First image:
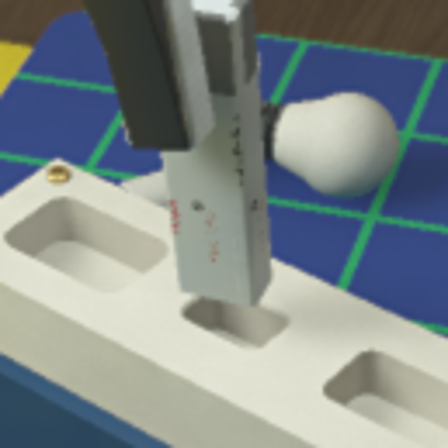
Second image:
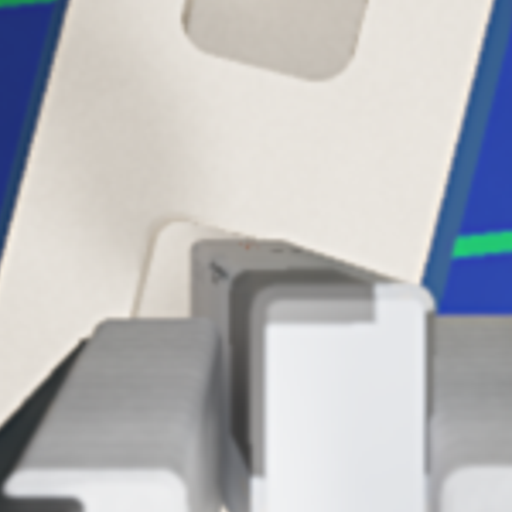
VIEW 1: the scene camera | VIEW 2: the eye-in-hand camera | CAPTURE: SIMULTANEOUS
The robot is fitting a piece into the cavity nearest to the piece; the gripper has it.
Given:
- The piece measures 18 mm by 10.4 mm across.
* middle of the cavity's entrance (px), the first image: (234,316)
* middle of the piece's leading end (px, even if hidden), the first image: (225,286)
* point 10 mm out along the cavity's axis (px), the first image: (235,280)
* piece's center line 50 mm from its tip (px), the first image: (206,90)
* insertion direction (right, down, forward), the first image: [0.07, 0.66, 0.75]
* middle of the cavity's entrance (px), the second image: (192,323)
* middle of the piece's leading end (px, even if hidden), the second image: (240,328)
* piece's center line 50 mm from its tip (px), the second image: (300,396)
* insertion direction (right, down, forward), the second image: [-0.05, 0.00, 1.00]
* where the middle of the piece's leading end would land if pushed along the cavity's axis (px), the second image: (242,323)
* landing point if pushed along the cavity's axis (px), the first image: (224,330)
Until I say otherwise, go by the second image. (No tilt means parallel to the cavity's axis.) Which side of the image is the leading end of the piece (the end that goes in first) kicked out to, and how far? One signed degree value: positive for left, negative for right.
5.7°
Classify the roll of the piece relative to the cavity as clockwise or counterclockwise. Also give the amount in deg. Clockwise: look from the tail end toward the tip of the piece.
counterclockwise, 14.8 deg
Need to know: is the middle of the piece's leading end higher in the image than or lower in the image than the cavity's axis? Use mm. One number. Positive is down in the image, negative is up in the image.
0
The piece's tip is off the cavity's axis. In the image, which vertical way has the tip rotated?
Up
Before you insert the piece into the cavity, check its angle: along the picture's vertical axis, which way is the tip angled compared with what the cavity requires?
Up
